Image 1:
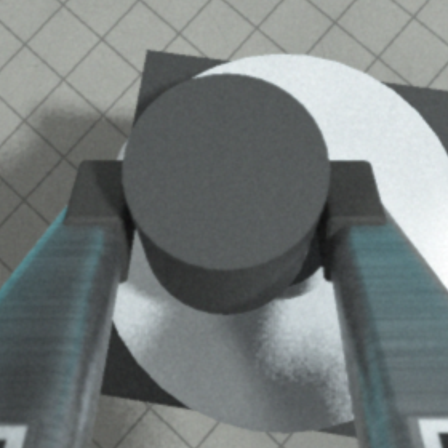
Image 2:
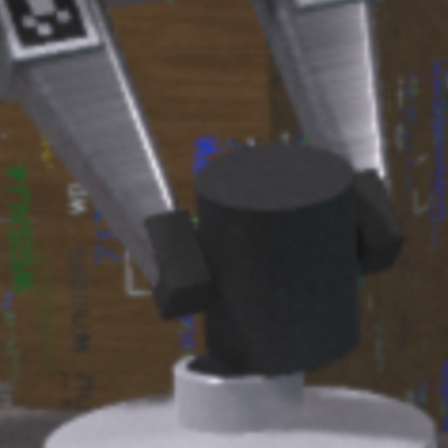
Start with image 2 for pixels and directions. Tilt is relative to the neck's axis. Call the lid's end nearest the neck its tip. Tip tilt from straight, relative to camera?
14° away from the camera.
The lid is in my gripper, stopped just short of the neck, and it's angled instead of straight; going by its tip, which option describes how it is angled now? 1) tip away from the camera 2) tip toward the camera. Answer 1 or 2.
1
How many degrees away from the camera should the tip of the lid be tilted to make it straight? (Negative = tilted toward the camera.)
-14°
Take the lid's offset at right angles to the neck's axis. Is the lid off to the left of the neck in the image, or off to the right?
It's off to the right.
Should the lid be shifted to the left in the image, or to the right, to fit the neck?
It should be shifted to the left.
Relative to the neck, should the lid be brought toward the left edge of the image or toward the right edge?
It should be brought toward the left edge.
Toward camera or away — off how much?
2.8 mm away from the camera.
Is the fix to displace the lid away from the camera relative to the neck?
No
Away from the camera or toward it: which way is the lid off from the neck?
away
